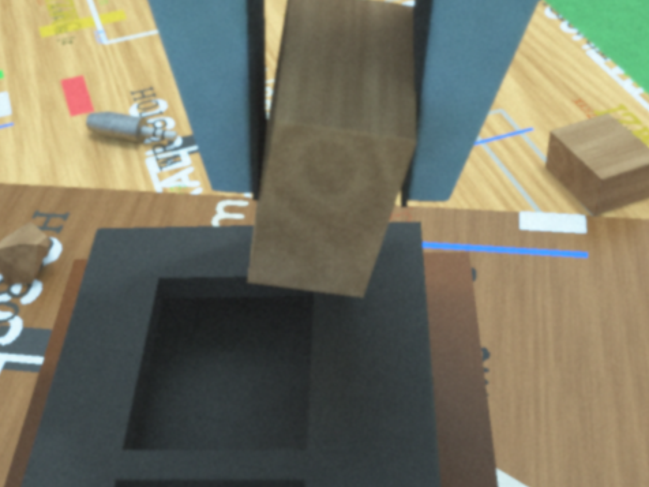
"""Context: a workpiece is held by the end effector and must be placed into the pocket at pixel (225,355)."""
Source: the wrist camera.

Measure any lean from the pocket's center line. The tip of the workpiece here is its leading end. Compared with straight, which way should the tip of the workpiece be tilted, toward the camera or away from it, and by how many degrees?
Toward the camera, 12°

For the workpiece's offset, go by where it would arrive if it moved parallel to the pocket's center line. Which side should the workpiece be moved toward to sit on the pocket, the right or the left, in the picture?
left

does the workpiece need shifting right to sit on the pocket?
no

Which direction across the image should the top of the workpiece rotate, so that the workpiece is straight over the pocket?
Left

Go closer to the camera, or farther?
Closer.

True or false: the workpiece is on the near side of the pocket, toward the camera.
False
